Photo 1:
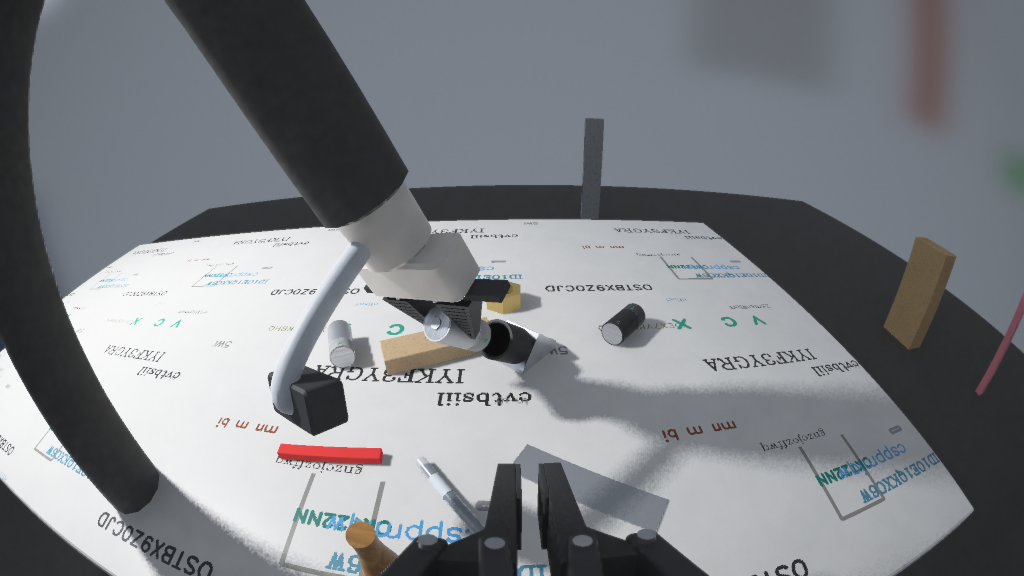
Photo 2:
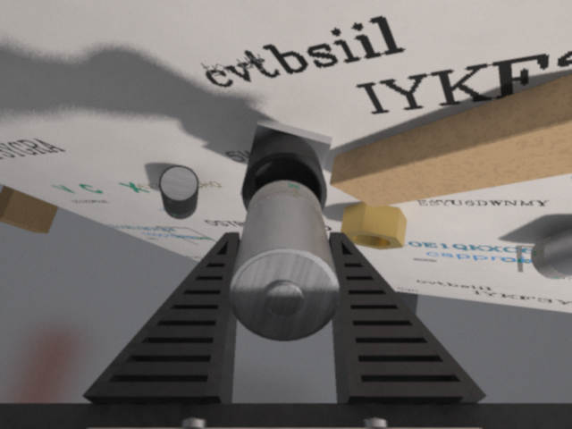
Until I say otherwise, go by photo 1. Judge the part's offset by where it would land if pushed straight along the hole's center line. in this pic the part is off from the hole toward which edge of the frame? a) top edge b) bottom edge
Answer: b
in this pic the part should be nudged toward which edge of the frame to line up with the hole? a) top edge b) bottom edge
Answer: a
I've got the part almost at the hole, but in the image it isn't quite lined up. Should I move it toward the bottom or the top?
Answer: top
